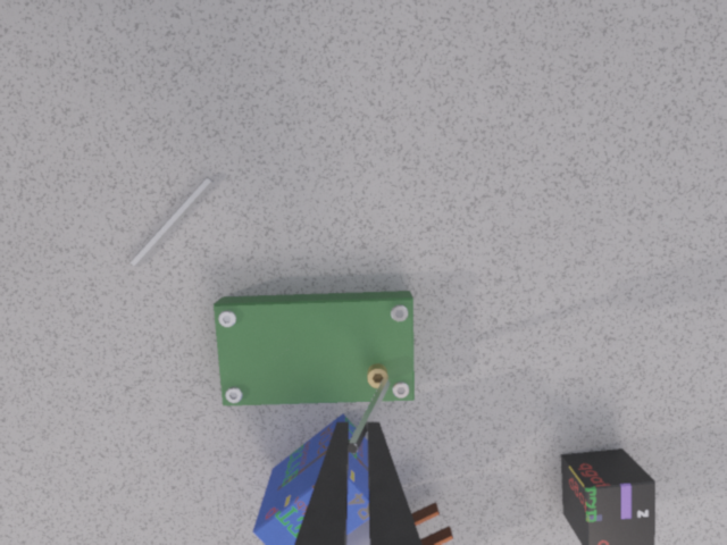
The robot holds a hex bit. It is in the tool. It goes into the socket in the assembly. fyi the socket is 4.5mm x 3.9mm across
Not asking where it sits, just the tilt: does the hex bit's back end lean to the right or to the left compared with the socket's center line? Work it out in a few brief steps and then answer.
Tip at [385, 382]
30 mm back along its center line: [366, 420]
If it were straight, that would be at [390, 421]
The difference has a component of 24.1 px to the left
At about 3.16 px/mm, that's 24.1 / 3.16 = 7.6 mm
Its back end leans asin(7.6 / 30) = 15° that way, so its tip points to the right
Final answer: left
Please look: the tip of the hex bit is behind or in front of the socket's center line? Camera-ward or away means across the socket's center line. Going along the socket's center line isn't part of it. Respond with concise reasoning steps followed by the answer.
Tip at [385, 382], socket at [377, 378]
Gap along the axis ≈ 0.6 mm
Pushed straight in, it lands at [385, 382]
Its miss has a component of 4.4 px away from the viewer
Scale that way ≈ 2.49 px/mm
Offset = 4.4 / 2.49 = 1.8 mm
Final answer: behind
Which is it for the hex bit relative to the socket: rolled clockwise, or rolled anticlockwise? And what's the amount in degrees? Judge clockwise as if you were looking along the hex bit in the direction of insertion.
Unclear from this view: somewhere between 19° clockwise and 10° anticlockwise. I'd look again from closer, or from another side.
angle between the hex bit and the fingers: 17°
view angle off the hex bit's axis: 27°
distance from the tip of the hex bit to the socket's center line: 3.3 mm
